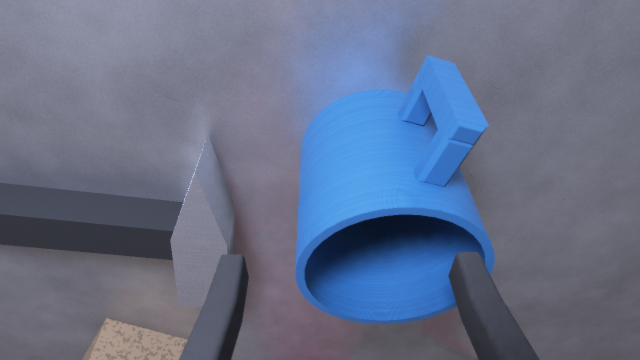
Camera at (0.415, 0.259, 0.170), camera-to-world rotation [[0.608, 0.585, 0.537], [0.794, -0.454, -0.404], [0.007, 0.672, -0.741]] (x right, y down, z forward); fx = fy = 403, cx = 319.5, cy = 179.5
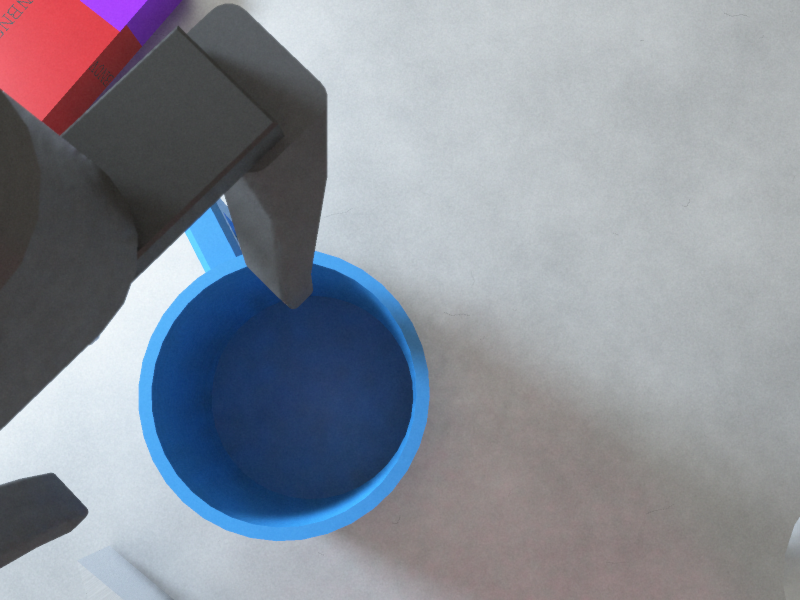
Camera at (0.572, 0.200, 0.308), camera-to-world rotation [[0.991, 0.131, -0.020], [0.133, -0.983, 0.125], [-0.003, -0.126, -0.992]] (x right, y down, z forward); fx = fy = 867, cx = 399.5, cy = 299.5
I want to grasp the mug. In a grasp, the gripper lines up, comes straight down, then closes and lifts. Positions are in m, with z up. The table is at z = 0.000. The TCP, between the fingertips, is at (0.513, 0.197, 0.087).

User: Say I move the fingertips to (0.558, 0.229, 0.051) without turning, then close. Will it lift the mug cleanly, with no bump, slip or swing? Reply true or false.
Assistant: true

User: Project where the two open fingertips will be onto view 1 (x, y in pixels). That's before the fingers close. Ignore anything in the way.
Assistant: (380, 220) and (542, 218)

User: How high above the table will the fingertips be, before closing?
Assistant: 0.051 m

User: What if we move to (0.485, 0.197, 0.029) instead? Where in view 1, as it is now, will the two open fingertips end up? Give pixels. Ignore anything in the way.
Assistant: (215, 119) and (387, 118)

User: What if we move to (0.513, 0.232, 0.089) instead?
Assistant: (328, 232) and (560, 230)

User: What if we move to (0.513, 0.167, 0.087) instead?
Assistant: (188, 297) and (376, 295)

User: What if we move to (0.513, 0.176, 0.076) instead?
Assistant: (210, 266) and (394, 264)
